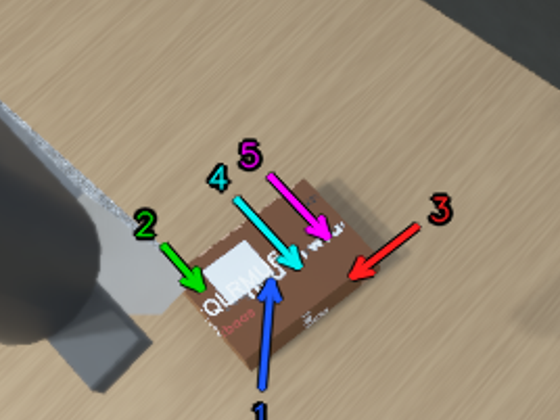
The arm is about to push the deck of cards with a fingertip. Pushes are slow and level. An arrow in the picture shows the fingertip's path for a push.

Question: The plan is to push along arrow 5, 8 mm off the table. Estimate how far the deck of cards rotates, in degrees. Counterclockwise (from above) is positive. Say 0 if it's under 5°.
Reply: -32
